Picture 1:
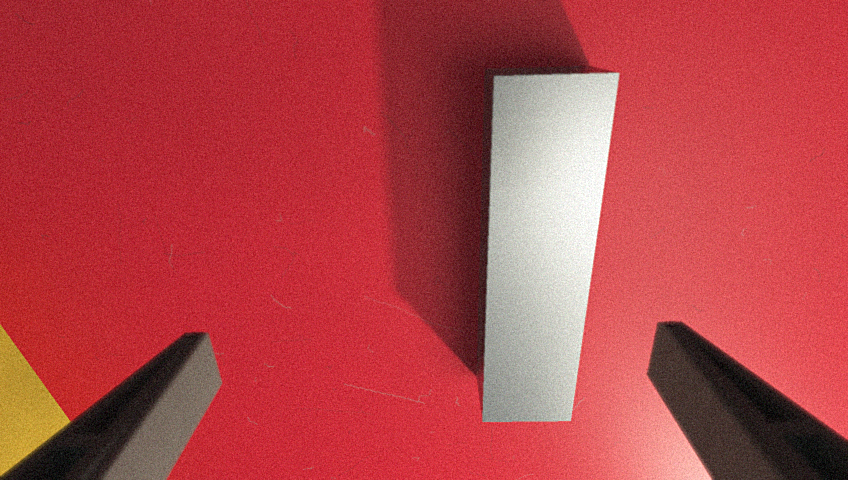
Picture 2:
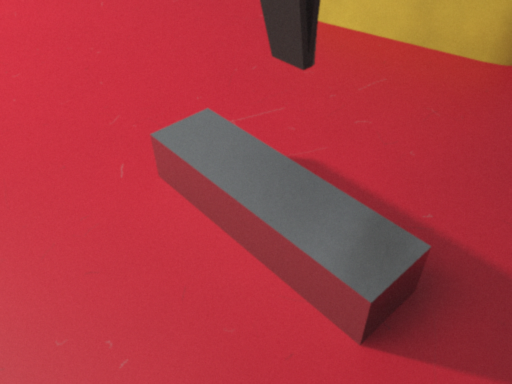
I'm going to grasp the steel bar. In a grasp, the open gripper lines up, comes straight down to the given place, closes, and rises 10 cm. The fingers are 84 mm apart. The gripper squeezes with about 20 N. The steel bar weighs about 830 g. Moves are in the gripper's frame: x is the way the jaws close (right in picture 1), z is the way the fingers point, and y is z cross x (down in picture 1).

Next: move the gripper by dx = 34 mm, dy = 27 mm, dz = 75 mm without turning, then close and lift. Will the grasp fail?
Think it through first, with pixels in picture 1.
Open fingertips: (410, 282) and (644, 276)
Their height above the table: 12 mm
Way in: clear.
The fingers overlap it by 14 mm from their tips.
Width at the pads: 33 mm
Once gripped, the pads press on it head-on.
Weight: about 830 g
Center of mass: (531, 260), 8 mm horizontally from the middle of where it's gripped
The pads can hold that.
Answer: No.

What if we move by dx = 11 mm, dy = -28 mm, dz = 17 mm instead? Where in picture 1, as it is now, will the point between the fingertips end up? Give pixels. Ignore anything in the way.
(479, 185)
